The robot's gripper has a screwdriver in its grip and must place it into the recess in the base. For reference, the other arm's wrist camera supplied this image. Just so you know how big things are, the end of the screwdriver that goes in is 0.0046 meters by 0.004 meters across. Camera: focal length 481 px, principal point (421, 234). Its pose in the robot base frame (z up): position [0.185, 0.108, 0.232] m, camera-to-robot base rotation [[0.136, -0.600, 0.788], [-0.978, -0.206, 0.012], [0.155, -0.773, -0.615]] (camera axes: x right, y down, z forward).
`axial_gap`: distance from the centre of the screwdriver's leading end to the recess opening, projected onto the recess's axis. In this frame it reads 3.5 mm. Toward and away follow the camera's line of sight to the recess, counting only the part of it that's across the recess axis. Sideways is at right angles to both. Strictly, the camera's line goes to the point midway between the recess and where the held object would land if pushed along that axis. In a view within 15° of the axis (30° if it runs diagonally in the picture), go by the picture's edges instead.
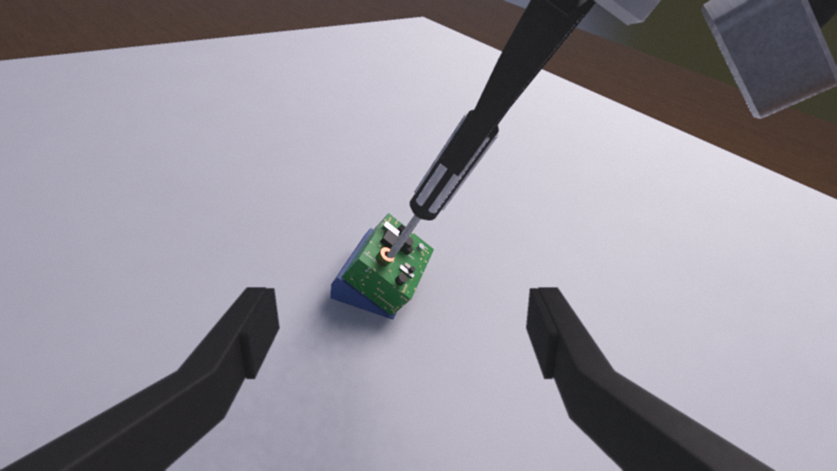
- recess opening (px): (387, 254)
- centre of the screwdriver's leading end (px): (390, 256)
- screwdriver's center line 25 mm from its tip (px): (408, 229)
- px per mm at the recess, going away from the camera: 1.1
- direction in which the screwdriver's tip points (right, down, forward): [-0.46, 0.63, 0.62]
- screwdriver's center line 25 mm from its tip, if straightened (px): (413, 233)
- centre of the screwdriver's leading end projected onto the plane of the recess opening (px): (387, 259)
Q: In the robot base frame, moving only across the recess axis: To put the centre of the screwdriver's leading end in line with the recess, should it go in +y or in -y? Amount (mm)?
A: 0 mm
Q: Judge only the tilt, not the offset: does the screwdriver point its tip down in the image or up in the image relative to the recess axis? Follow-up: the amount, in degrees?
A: 8° down
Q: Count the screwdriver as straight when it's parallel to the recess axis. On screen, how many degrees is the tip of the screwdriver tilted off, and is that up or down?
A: 8°, down
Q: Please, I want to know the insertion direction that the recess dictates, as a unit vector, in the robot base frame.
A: [0.07, 0.45, -0.89]
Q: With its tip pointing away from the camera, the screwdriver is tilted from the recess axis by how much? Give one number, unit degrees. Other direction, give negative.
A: 1
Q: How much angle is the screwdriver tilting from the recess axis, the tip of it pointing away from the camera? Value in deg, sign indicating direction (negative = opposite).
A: 1
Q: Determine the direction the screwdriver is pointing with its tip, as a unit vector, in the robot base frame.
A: [0.05, 0.33, -0.94]
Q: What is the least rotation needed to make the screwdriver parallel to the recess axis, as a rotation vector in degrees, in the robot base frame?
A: [8, -1, 0]
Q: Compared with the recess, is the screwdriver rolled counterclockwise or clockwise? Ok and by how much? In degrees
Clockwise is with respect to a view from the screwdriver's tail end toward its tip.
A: Hard to tell from this view: somewhere between 28° clockwise and 18° counterclockwise. I'd look again from closer, or from another side.
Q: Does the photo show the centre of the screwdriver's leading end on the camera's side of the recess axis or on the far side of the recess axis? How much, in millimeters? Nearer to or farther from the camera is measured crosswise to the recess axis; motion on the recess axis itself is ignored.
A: 3 mm to the camera's side
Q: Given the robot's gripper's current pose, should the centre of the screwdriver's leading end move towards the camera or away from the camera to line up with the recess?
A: away
